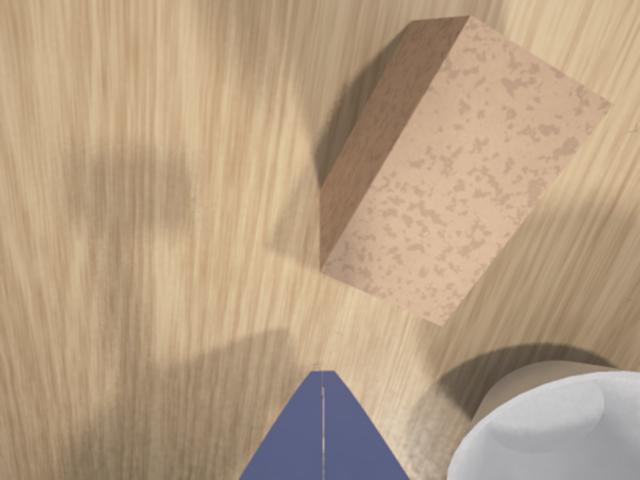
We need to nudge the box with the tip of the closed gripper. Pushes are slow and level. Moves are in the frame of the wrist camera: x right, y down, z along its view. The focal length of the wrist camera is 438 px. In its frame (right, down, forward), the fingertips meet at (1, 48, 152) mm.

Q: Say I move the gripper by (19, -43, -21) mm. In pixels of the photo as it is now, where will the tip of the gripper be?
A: (385, 255)

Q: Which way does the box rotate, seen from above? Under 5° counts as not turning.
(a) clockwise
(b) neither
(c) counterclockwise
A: b

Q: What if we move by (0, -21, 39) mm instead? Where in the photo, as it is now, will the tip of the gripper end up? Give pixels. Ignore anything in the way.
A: (322, 301)

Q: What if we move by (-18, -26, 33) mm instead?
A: (279, 290)

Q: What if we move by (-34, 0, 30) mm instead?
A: (240, 354)

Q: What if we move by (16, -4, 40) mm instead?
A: (358, 339)
